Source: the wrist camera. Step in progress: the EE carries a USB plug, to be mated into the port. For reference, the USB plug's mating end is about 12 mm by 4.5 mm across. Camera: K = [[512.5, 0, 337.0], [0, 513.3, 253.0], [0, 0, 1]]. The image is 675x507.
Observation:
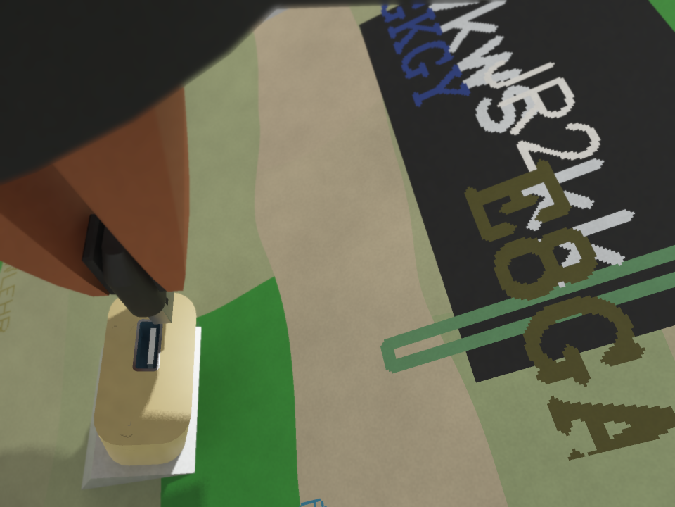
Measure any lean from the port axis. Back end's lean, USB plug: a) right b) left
b

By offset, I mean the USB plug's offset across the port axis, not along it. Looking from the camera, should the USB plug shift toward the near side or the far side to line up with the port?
Near side

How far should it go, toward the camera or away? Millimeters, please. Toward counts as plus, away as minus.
+7 mm

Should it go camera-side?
Yes.

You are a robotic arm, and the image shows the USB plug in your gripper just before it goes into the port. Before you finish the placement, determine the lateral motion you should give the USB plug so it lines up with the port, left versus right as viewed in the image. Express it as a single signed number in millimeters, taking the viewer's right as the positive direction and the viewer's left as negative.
-4 mm

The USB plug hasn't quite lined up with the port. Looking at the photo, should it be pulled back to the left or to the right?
It should be pulled back to the left.
